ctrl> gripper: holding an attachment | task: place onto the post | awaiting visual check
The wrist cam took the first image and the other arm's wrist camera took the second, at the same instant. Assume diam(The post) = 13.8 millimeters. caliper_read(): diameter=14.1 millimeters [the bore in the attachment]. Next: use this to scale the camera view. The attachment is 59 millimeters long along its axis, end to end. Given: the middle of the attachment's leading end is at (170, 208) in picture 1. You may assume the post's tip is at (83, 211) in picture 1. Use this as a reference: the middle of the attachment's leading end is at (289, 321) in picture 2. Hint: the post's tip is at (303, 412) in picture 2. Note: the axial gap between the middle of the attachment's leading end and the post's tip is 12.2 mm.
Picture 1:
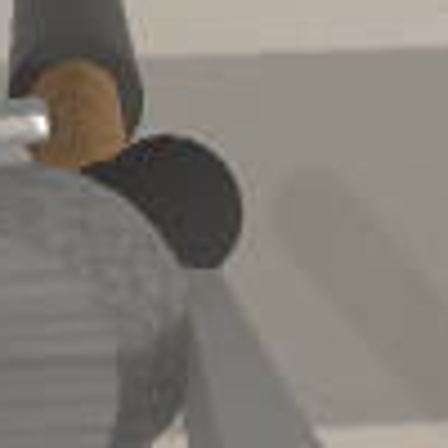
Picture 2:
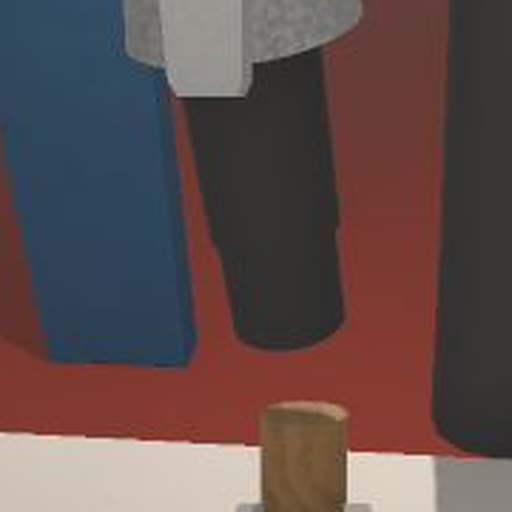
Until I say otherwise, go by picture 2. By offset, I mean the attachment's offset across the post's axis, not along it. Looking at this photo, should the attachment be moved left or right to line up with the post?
It should be moved right.
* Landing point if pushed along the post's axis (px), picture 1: (163, 177)
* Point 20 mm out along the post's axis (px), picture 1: (87, 266)
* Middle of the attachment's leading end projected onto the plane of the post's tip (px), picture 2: (290, 395)

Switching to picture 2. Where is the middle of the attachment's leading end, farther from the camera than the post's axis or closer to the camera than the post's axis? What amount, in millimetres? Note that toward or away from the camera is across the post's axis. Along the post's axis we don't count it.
Farther, 11 mm

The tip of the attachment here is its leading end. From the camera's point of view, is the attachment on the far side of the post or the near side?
The far side
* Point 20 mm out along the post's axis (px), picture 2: (303, 283)

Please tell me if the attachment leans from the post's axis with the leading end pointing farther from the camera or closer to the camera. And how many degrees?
Farther, 19.7°

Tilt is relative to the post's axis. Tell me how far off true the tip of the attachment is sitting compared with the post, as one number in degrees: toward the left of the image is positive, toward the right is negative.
-7.5°
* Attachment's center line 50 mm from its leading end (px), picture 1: (18, 340)

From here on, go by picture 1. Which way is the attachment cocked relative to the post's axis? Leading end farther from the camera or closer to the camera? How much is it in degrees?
Farther, 6.8°

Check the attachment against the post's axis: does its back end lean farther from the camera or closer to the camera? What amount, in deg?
Closer, 6.8°

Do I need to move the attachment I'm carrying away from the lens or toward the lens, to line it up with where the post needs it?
I need to move it away from the lens.

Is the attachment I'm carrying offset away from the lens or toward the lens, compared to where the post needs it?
It's offset toward the lens.
